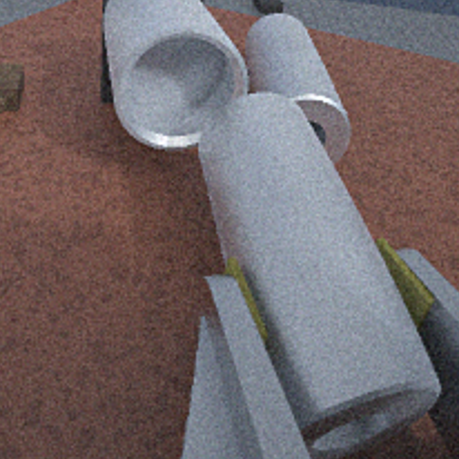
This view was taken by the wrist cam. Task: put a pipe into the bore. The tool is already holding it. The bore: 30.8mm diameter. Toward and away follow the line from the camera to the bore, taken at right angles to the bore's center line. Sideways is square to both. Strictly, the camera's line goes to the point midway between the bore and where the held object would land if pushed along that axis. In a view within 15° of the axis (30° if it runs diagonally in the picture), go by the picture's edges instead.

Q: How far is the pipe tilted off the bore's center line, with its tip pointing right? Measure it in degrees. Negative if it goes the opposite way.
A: 4

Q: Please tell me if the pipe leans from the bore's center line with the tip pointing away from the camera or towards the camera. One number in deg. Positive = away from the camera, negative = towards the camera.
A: -2

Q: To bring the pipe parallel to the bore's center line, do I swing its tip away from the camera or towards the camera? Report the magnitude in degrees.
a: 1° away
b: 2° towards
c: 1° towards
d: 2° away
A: d

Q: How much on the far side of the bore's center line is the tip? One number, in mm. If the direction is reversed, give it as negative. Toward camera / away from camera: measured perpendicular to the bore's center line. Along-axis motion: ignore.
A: 17.2

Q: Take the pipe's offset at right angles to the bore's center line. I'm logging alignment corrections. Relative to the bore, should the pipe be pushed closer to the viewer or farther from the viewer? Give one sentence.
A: It should be pushed closer to the viewer.
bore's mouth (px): (182, 92)
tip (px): (253, 141)
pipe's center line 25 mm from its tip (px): (278, 204)
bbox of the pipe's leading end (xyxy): [198, 92, 306, 184]
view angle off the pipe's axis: 40°
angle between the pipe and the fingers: 11°
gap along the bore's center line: 11.3 mm
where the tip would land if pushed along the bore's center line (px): (242, 120)
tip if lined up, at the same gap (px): (190, 112)
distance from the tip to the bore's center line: 20.7 mm
